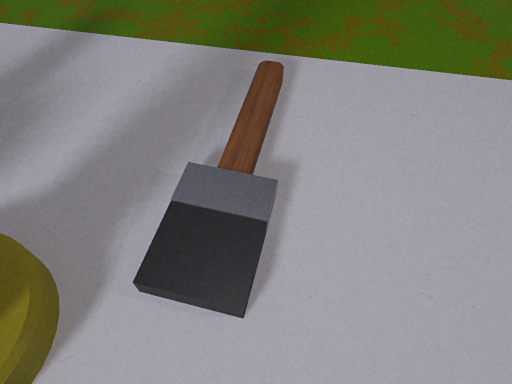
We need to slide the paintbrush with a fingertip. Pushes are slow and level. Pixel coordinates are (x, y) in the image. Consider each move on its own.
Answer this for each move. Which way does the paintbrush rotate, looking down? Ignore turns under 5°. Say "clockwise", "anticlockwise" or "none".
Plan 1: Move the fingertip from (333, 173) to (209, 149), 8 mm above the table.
anticlockwise
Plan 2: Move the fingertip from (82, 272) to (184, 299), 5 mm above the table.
anticlockwise
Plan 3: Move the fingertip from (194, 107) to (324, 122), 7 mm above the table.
clockwise
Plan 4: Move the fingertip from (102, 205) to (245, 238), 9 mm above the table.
anticlockwise
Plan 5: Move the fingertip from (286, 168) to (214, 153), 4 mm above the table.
anticlockwise
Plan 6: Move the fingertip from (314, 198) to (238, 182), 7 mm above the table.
none
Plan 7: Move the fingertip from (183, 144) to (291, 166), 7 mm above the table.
clockwise
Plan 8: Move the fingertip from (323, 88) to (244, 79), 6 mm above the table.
anticlockwise
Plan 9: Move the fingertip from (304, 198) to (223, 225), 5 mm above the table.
clockwise
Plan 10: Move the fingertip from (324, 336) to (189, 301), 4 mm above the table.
clockwise
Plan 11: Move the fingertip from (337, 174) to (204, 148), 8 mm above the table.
anticlockwise
